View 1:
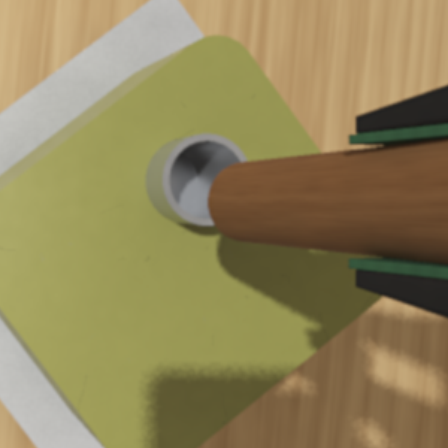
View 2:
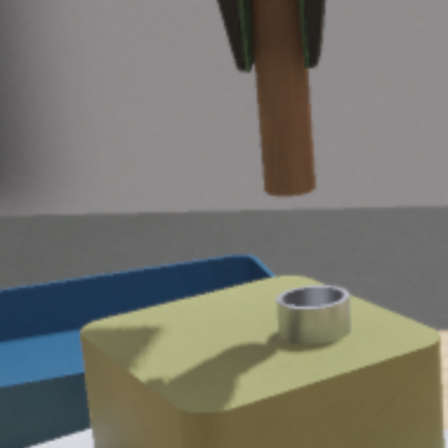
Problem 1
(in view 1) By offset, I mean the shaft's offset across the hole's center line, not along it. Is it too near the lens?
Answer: Yes
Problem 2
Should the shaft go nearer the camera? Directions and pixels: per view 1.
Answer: No
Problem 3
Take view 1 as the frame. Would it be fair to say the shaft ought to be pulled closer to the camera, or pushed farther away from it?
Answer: pushed
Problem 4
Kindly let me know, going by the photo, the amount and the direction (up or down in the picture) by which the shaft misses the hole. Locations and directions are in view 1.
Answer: Down, 4.6 mm
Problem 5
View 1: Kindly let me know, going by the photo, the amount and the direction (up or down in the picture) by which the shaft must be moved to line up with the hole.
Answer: Up, 4.6 mm
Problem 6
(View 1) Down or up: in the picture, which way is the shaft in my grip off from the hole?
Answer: down
